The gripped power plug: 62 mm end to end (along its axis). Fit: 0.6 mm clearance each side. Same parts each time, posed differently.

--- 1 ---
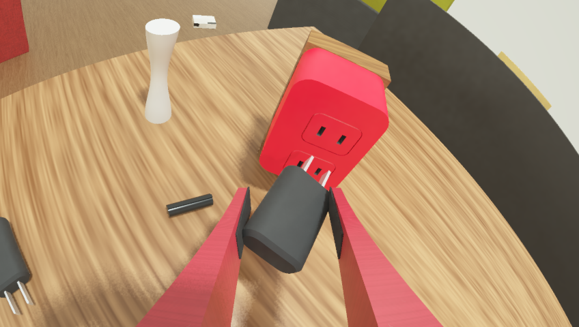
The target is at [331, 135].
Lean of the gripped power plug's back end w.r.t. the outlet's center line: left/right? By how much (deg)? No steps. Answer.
left, 13 degrees
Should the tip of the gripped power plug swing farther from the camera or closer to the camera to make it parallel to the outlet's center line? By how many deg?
closer, 7 degrees
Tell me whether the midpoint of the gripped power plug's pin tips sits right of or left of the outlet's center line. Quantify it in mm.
left, 5.0 mm
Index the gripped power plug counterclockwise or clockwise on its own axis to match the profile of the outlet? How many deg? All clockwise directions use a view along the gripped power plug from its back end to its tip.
counterclockwise, 12 degrees
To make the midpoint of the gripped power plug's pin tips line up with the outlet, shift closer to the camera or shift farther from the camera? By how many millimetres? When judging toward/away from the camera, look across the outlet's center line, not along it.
closer, 12.6 mm
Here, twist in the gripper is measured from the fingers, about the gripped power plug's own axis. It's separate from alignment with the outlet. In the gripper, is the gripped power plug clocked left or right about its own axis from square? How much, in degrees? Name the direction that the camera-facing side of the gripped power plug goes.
right, 35 degrees
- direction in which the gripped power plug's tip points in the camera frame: [0.40, -0.60, 0.69]

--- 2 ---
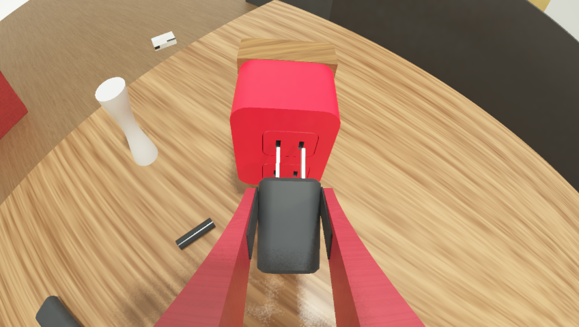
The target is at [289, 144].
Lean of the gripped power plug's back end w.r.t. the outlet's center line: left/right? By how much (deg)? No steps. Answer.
left, 1 degree
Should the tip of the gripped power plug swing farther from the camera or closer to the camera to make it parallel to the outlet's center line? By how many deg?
farther, 20 degrees
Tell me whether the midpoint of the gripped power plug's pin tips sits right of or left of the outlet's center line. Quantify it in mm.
right, 0.5 mm
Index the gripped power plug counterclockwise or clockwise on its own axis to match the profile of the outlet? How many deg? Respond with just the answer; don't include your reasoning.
clockwise, 1 degree
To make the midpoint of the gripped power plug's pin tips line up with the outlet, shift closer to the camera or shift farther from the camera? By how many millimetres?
farther, 7.3 mm
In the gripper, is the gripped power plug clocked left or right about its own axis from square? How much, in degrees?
right, 4 degrees
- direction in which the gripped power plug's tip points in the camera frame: [0.02, -0.98, 0.19]
